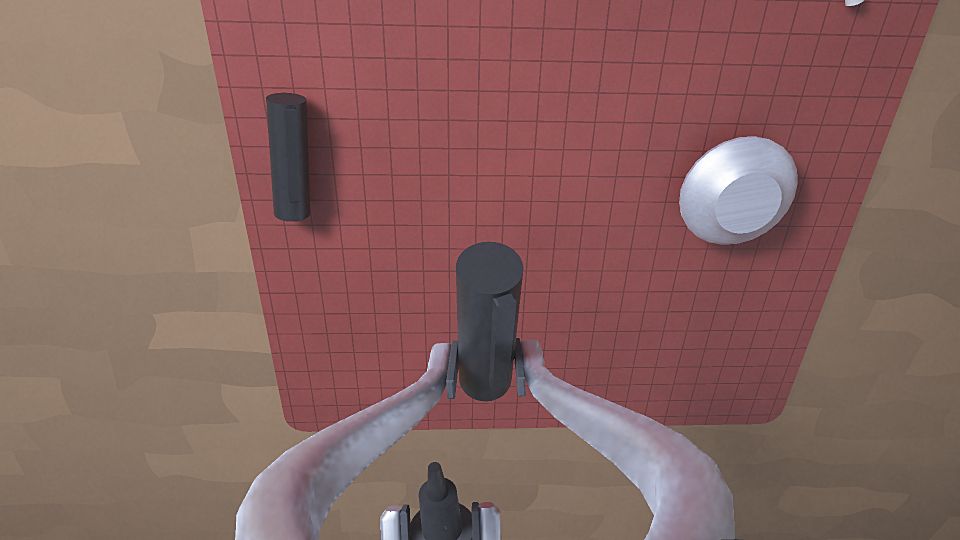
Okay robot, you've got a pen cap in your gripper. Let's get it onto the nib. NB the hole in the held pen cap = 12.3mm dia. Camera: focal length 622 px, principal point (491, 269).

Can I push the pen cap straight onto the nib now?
No. Swing the pen cap's back end 19° further from the camera, pivoting on its leading end. Move the pen cap 15.7 mm to the left and 27.8 mm nearer to the camera. Then slide it straight on.

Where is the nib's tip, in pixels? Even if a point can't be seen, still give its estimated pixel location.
(434, 467)

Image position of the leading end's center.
(485, 377)

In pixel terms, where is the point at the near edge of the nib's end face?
(434, 472)

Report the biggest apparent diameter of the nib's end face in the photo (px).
13

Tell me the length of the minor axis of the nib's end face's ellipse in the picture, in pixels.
10

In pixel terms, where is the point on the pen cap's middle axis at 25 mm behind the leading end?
(487, 330)

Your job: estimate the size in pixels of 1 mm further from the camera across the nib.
3.2

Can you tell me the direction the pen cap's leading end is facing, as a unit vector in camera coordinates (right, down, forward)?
[-0.03, 0.63, 0.78]

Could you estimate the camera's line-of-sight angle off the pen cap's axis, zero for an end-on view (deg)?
29

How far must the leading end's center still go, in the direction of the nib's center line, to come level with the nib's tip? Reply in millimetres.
2.5 mm

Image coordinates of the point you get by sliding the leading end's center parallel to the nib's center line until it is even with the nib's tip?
(485, 384)
